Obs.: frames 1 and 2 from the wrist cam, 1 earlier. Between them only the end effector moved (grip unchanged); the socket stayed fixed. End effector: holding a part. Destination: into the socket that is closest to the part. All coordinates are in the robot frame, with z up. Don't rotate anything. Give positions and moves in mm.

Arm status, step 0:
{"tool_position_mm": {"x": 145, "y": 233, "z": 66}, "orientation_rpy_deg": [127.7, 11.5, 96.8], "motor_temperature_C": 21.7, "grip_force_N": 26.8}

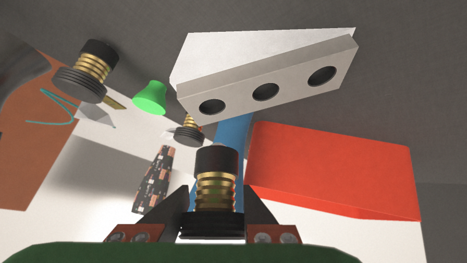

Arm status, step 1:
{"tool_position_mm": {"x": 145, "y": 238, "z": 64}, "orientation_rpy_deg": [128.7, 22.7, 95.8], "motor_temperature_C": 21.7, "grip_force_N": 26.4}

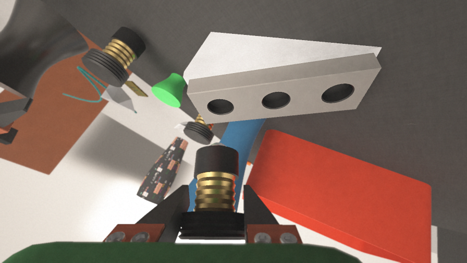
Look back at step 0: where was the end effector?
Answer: {"x": 145, "y": 233, "z": 66}
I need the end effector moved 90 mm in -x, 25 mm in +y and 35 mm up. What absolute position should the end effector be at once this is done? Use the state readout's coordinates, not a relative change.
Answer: {"x": 55, "y": 263, "z": 99}
